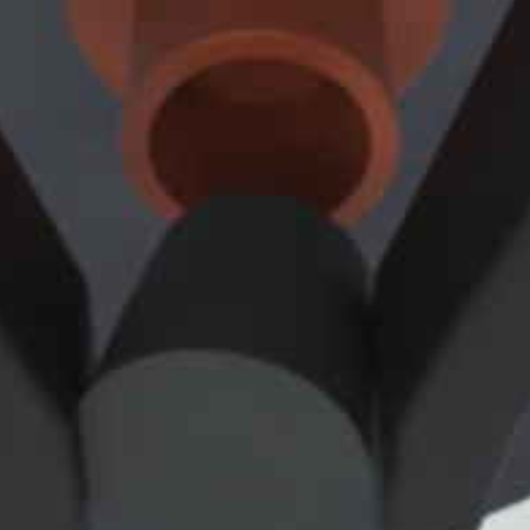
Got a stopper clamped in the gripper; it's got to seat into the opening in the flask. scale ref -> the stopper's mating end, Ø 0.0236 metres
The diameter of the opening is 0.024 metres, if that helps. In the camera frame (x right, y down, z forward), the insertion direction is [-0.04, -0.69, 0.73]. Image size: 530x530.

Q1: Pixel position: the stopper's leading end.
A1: (261, 283)
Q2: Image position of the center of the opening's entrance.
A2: (260, 149)
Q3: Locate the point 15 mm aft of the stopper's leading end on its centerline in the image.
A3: (237, 387)
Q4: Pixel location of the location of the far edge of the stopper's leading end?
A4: (260, 365)
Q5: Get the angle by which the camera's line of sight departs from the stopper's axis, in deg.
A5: 39.1
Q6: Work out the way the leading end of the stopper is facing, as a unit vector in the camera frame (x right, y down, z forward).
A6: [0.11, -0.61, 0.79]
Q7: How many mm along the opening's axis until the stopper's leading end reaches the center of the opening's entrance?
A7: 20.9 mm
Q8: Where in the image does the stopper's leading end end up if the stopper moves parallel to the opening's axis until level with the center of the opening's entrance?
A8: (260, 148)
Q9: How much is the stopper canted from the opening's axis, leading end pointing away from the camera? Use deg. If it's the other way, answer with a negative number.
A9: 5.4
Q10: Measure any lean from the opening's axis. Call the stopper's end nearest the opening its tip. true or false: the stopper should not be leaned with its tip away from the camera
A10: true
